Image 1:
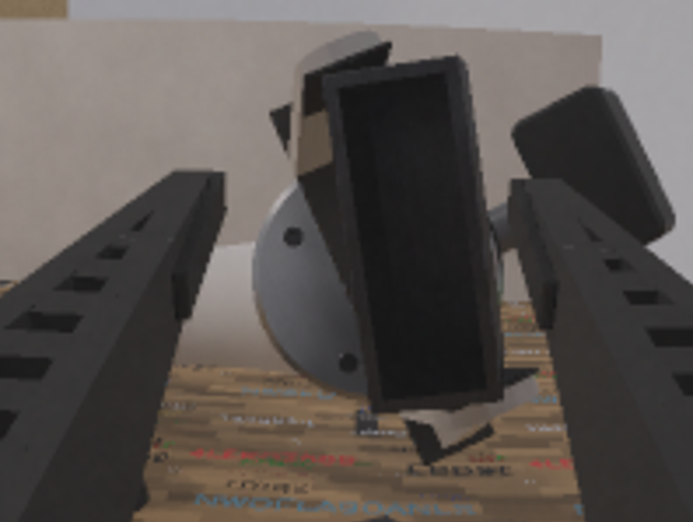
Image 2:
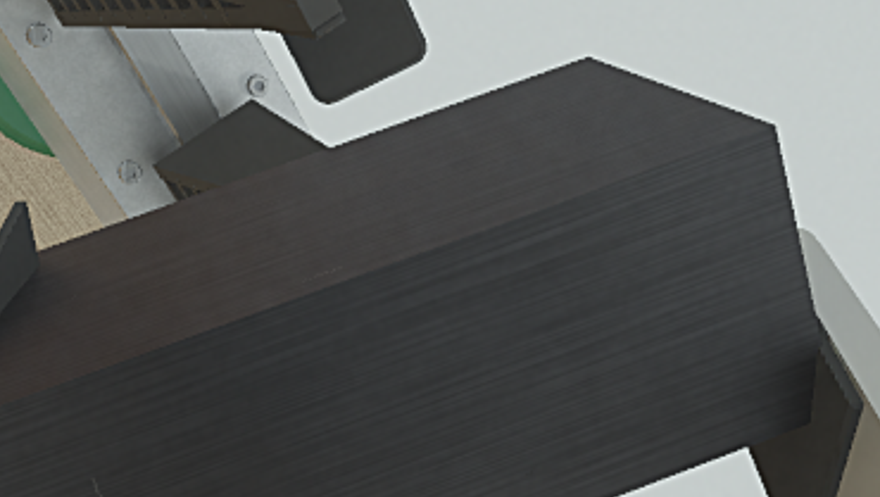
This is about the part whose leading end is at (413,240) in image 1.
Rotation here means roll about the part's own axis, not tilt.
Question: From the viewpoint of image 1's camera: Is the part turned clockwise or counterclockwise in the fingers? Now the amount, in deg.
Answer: Clockwise, 17°

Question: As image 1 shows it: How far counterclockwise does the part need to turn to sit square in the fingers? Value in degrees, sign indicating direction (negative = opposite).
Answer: +17

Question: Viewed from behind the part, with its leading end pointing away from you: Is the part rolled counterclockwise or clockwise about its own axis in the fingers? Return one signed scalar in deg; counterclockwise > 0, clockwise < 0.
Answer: +17

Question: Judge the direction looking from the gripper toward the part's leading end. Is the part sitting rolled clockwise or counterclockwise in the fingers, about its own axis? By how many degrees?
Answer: Counterclockwise, 17°
